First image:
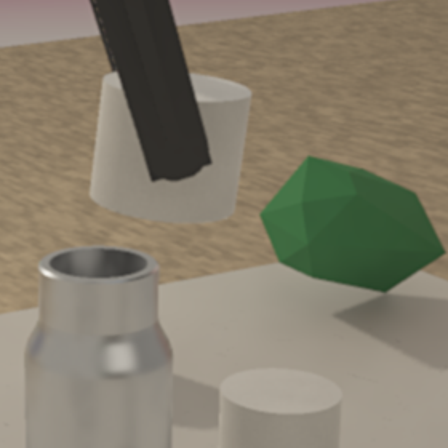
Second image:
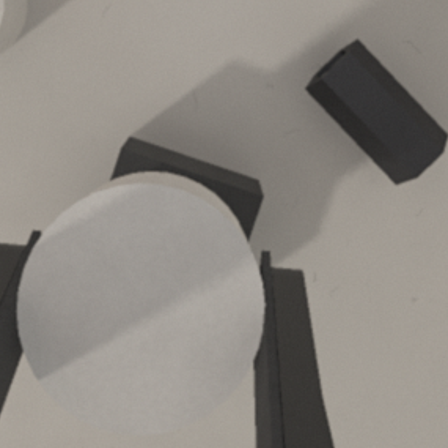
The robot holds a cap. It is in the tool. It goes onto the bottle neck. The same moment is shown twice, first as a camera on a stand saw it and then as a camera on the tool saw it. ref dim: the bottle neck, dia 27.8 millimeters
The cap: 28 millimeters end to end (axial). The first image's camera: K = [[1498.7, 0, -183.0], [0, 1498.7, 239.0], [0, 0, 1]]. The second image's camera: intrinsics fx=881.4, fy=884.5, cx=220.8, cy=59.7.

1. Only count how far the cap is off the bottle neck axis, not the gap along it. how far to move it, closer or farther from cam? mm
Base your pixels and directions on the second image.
farther, 14.3 mm
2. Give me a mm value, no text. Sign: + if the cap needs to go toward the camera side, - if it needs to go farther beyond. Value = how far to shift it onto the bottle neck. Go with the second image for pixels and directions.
-14.3
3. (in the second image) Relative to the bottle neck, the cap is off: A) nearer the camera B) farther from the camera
A
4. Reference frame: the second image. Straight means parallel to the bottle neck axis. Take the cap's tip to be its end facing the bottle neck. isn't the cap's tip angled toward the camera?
no
